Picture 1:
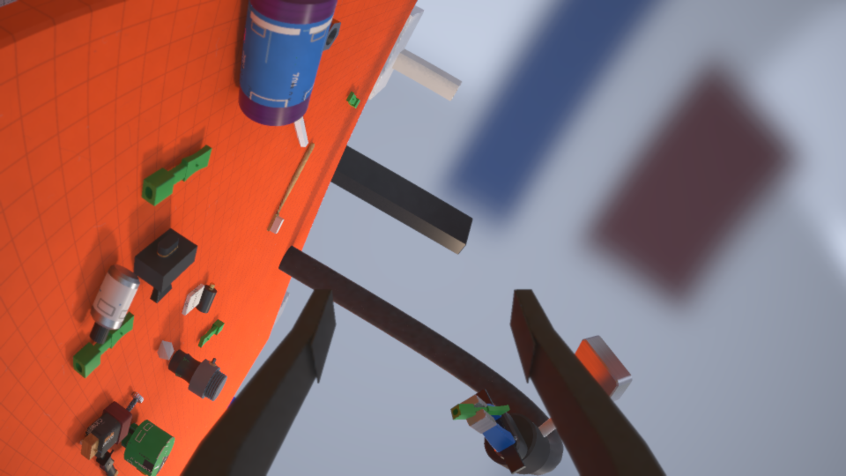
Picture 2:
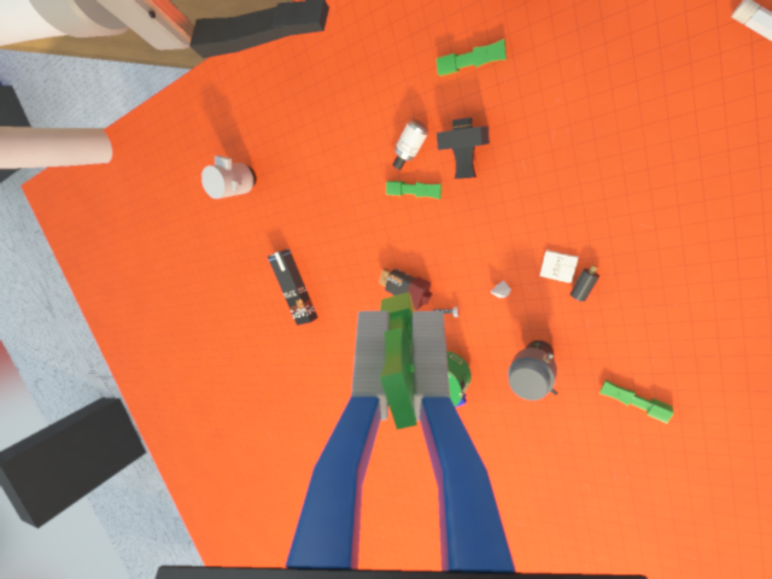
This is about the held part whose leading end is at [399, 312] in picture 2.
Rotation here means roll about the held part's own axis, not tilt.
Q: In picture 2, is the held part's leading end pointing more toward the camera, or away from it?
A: away
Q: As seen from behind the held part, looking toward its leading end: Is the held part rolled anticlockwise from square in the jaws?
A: yes
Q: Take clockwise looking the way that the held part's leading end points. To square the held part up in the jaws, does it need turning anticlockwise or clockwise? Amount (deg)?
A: 15° clockwise
